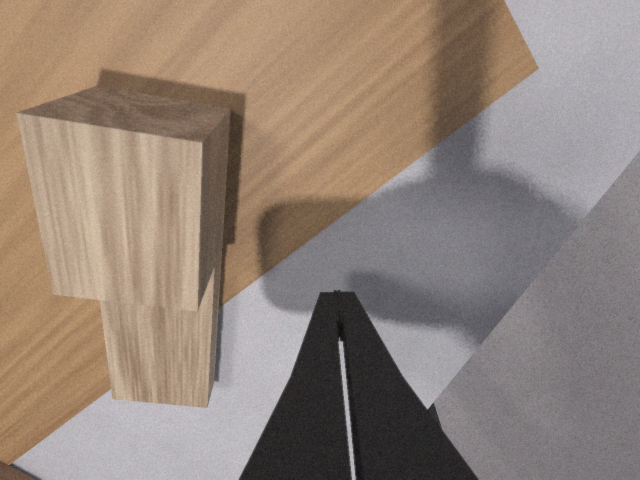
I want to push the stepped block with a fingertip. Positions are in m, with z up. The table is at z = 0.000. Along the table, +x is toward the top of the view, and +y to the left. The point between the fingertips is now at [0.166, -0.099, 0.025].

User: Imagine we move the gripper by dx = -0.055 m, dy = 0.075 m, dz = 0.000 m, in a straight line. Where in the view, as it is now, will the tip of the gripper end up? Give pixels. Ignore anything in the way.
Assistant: [171, 397]

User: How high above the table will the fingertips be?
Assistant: 0.025 m

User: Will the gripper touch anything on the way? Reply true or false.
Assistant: false

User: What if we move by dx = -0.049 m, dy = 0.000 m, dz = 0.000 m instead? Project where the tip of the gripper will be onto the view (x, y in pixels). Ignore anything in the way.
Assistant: [334, 384]
